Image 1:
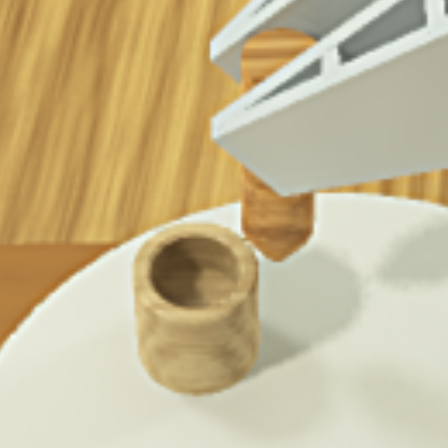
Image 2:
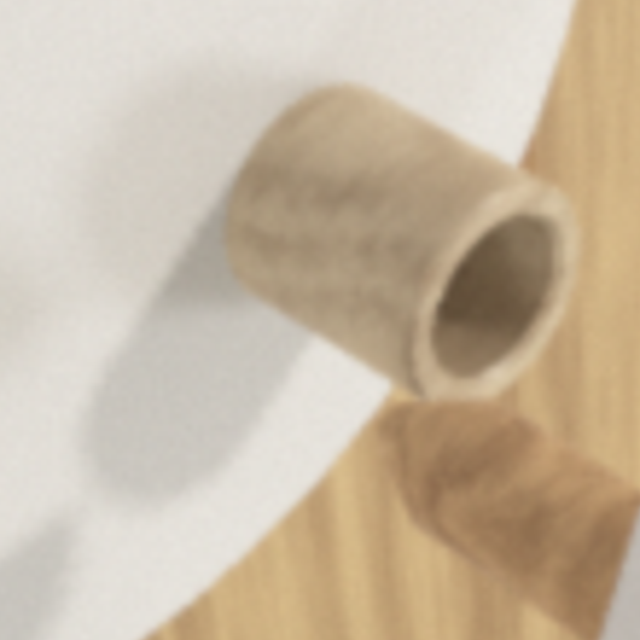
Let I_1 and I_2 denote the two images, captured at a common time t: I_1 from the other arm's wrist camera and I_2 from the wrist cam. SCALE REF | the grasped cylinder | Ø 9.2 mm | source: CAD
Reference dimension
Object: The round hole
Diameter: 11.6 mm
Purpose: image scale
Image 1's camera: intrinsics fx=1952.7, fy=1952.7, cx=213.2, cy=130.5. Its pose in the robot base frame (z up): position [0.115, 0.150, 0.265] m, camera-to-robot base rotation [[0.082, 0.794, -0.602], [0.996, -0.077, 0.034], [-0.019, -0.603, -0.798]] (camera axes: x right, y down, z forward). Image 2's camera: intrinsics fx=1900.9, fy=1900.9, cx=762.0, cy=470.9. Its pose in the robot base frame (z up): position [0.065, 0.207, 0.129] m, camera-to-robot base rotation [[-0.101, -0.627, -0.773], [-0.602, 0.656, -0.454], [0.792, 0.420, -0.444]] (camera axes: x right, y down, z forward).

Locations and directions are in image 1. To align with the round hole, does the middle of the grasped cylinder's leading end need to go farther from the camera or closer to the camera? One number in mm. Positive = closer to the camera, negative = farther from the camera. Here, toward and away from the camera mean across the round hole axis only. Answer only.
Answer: 2.2

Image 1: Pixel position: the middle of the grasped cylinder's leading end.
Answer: [276, 251]

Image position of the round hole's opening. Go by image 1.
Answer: [195, 269]

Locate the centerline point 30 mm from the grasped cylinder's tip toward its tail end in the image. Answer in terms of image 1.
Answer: [281, 94]

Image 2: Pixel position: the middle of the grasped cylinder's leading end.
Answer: [395, 423]

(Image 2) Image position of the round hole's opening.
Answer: [499, 301]

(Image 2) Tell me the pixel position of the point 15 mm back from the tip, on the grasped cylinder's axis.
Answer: [575, 541]

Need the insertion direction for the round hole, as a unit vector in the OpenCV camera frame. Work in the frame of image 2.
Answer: [-0.79, -0.47, 0.39]

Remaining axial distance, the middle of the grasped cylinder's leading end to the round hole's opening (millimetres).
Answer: 0.5 mm

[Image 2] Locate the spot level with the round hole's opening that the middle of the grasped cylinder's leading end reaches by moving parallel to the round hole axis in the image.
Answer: [390, 420]

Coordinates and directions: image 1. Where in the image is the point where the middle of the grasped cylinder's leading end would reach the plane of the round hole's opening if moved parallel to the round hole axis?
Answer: [276, 254]
